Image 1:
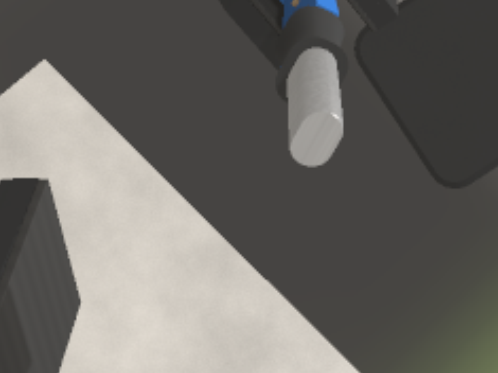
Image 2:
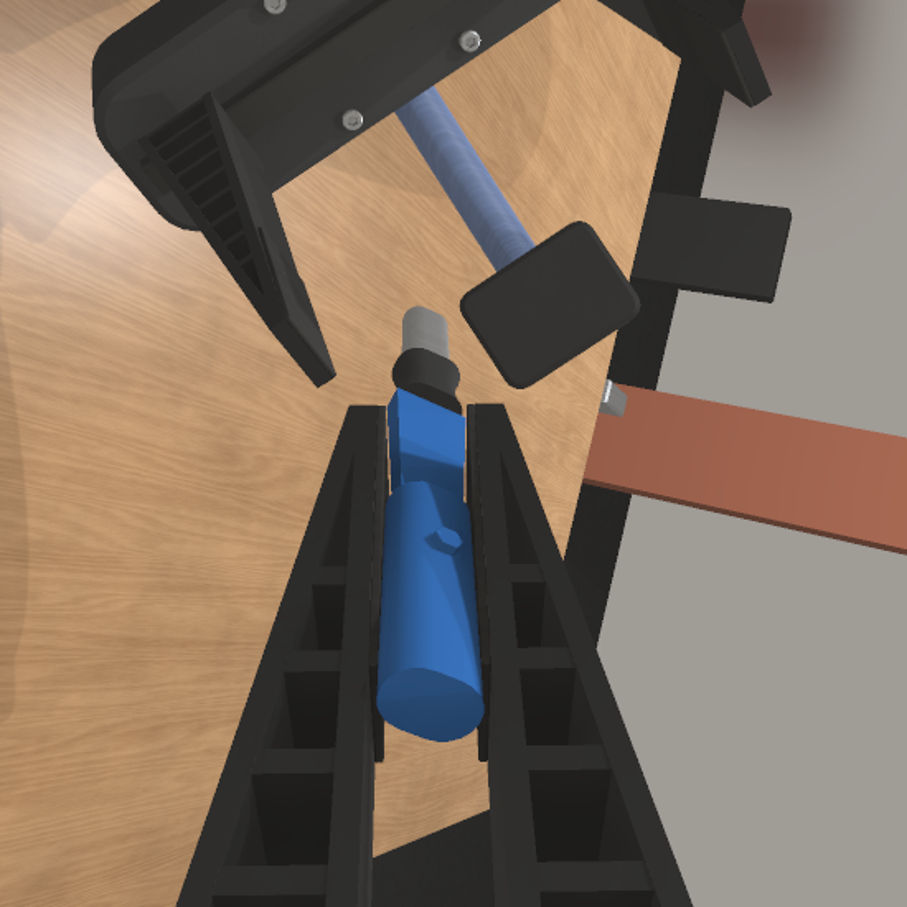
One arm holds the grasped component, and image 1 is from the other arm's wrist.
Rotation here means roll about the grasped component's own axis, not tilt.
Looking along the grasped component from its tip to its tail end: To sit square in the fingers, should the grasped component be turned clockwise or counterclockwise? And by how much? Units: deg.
Clockwise, 27 degrees
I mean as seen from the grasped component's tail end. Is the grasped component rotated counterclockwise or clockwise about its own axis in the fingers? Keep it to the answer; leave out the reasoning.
Clockwise
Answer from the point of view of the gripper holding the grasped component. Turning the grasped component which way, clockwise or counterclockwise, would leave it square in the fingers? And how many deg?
Counterclockwise, 27 degrees
